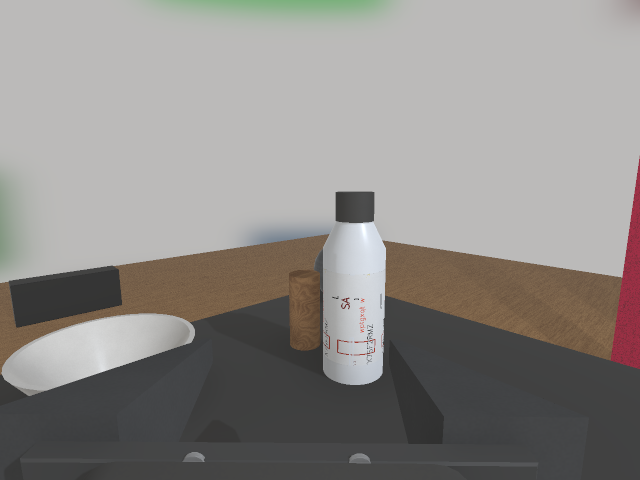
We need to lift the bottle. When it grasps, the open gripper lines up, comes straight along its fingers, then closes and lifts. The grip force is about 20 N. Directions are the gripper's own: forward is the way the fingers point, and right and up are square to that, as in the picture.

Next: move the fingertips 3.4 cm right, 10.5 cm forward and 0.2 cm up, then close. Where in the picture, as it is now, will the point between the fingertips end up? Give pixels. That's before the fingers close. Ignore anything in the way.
(359, 275)

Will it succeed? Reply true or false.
false

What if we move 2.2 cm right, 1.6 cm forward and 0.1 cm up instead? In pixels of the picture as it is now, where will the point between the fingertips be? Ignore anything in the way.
(353, 330)

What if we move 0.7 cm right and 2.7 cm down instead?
(317, 412)
